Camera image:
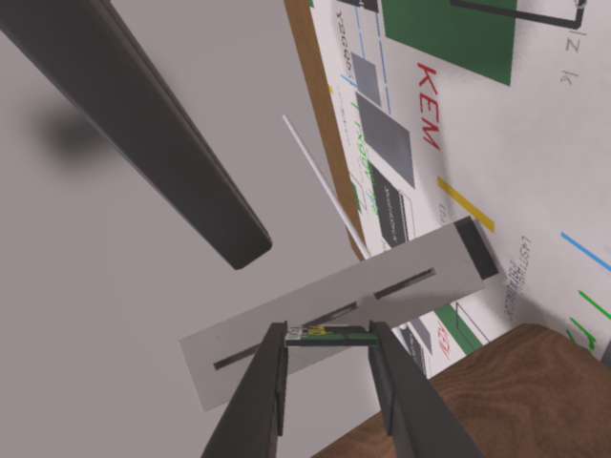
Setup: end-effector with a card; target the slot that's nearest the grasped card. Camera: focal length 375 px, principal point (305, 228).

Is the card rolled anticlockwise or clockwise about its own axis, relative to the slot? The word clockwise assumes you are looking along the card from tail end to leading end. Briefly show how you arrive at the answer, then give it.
Across its leading end, its midline runs from (290, 329) to (361, 329)
Matched to the slot, that would run from (293, 343) to (358, 315)
So it's rolled about 23° clockwise
=> clockwise
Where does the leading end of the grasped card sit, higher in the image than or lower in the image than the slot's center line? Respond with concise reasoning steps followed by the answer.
Leading end at (325, 329), slot at (327, 318)
Gap along the axis ≈ 7.5 mm
Pushed straight in, it lands at (325, 327)
Its miss has a component of 9.2 px toward the bottom of the picture
Scale that way ≈ 2.85 px/mm
Offset = 9.2 / 2.85 = 3.2 mm
=> lower
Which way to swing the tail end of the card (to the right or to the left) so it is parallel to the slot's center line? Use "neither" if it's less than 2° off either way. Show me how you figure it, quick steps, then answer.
Leading end at (325, 329)
30 mm back along its center line: (330, 341)
If it were straight, that would be at (330, 341)
The difference has a component of 0.0 px to the left
At about 3.83 px/mm, that's 0.0 / 3.83 = 0.0 mm
Its tail end leans asin(0.0 / 30) = 0° that way
=> neither
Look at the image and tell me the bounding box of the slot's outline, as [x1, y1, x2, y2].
[294, 301, 359, 335]
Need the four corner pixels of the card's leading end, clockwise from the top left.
(290, 326), (361, 325), (361, 332), (290, 332)
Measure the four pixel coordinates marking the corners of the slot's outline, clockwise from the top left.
(294, 328), (356, 301), (359, 307), (297, 335)
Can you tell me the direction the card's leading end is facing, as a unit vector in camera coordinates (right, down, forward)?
[0.01, 0.16, 0.99]
